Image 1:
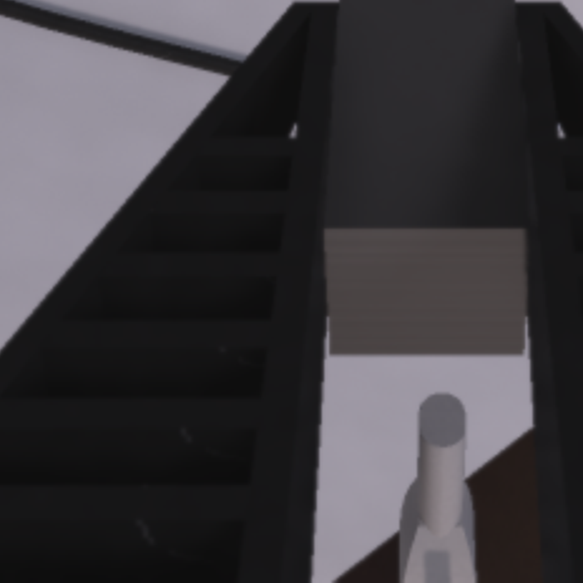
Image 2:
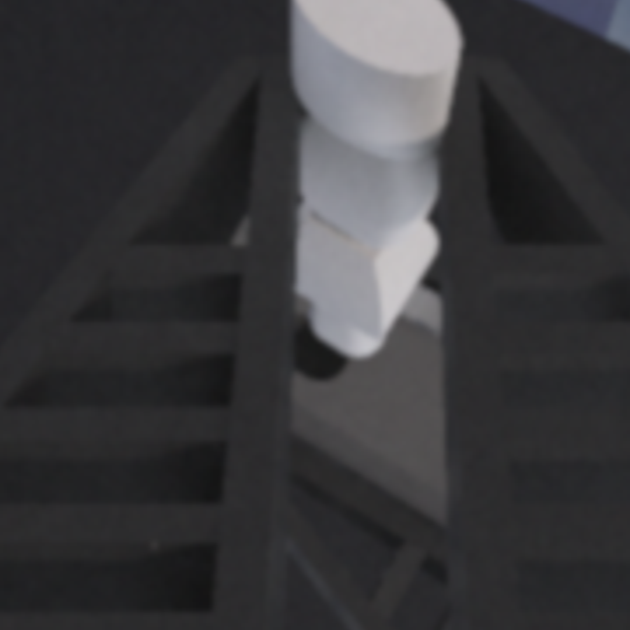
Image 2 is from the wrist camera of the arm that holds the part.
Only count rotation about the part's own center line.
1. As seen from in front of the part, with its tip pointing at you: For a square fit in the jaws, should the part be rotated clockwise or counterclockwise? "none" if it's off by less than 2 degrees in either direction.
Clockwise

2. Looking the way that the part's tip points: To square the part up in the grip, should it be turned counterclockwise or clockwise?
Counterclockwise

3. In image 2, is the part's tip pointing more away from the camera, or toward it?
Away

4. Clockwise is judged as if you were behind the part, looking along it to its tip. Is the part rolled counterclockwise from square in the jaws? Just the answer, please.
No
